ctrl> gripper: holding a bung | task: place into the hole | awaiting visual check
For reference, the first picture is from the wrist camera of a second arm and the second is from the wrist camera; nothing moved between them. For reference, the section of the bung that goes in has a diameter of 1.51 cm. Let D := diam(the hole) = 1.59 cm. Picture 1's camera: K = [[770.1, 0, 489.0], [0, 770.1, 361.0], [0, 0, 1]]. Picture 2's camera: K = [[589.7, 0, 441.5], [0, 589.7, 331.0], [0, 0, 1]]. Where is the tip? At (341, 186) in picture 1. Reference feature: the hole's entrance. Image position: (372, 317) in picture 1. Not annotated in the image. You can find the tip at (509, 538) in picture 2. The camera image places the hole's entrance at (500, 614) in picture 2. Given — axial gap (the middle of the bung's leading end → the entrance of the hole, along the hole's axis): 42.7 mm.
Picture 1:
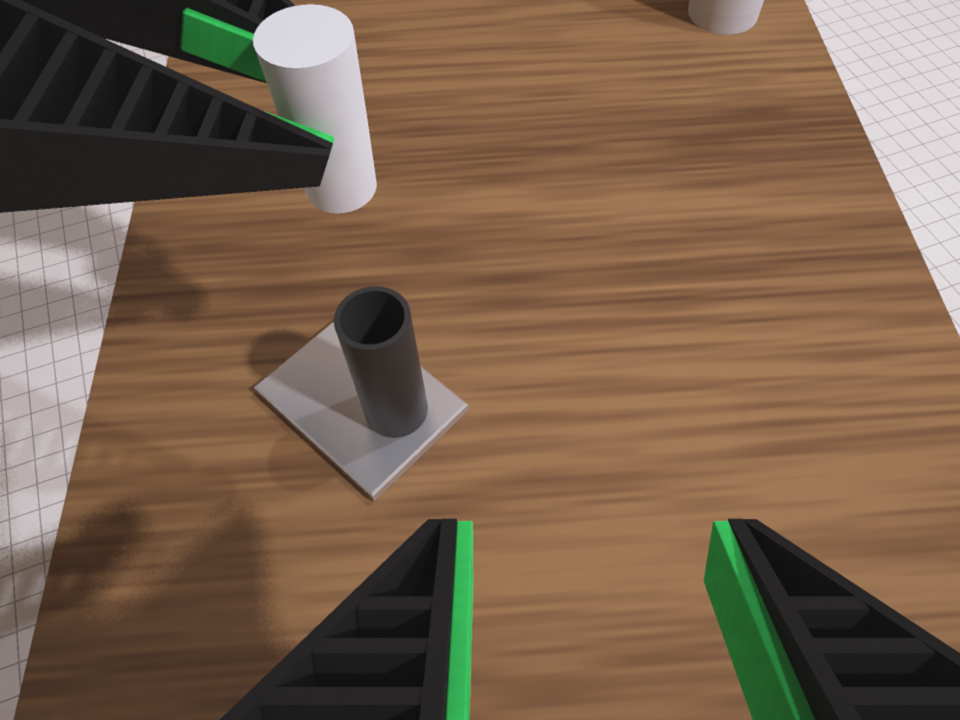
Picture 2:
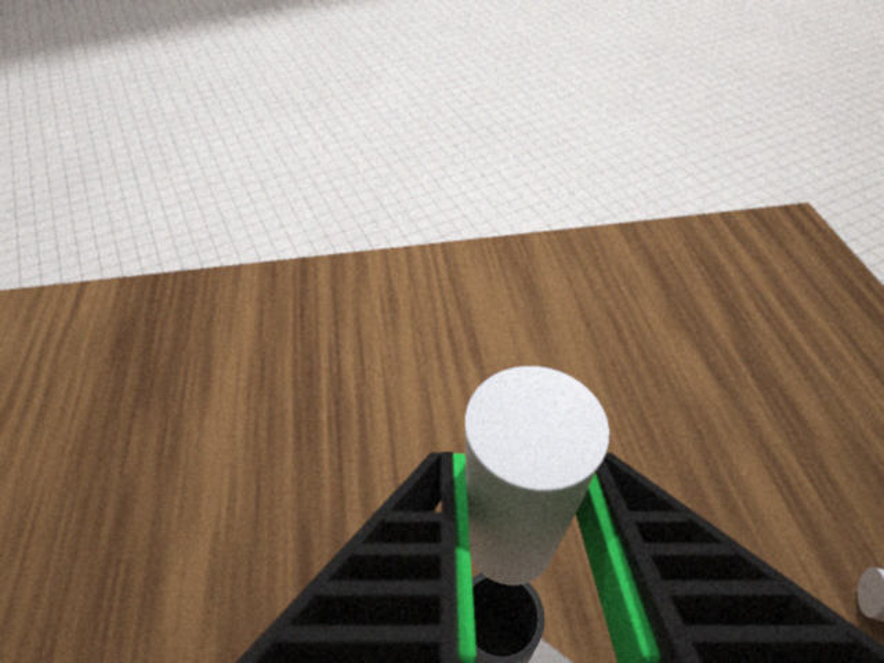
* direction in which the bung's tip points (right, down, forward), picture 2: [0.00, 0.65, 0.76]
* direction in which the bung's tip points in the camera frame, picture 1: [0.01, 0.52, 0.85]
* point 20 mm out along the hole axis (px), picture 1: (358, 265)
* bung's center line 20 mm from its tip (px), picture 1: (321, 105)
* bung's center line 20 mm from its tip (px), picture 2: (523, 480)
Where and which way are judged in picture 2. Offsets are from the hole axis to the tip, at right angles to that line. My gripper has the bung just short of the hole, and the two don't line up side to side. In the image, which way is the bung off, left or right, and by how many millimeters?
Left, 1.6 mm
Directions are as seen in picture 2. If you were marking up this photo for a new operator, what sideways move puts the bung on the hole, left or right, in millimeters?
Right, 1.6 mm
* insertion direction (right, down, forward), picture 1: [0.02, 0.52, 0.85]
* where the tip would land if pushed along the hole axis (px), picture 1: (373, 311)
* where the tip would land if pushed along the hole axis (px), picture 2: (491, 614)
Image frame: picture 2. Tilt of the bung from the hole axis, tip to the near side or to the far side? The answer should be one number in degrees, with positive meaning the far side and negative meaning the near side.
0
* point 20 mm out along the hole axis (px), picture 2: (508, 584)
